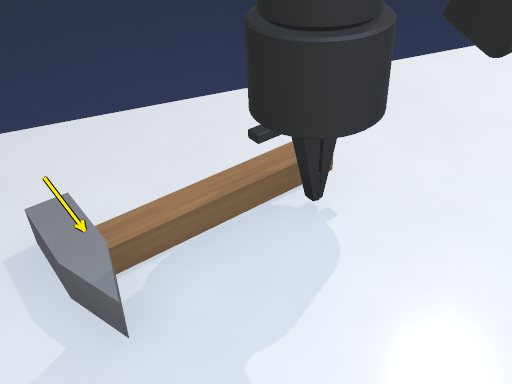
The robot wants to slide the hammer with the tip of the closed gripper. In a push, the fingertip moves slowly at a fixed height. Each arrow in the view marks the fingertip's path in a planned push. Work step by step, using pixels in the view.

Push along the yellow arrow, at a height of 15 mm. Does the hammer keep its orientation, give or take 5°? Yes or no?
Center of mass: [94, 246]
Path: [45, 178] to [84, 229]
Looking along the push, its line passes 1 mm left of the center of mass.
That leaves almost no lever to turn it.
Answer: Yes
